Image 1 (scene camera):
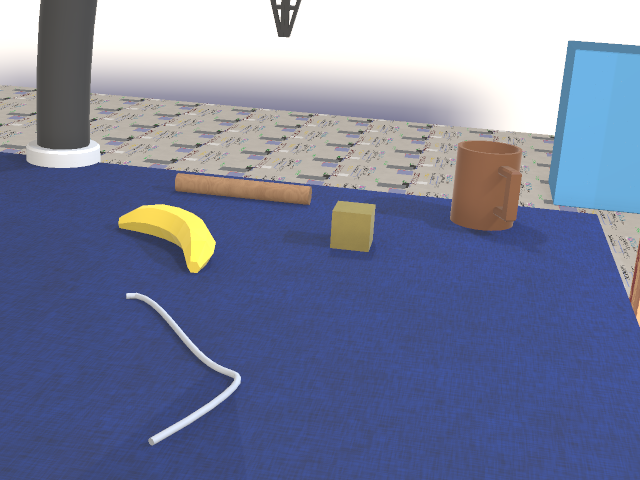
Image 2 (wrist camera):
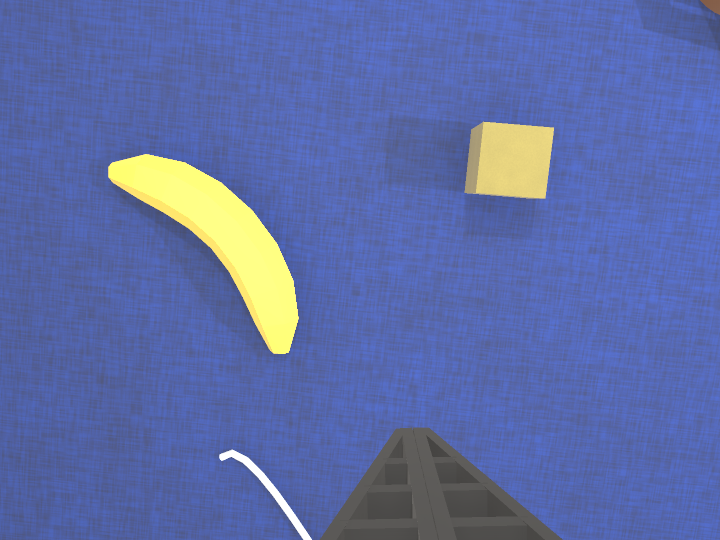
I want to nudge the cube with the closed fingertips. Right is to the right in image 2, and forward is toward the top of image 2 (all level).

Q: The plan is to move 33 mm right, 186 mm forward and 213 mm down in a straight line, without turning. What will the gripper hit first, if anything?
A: The table
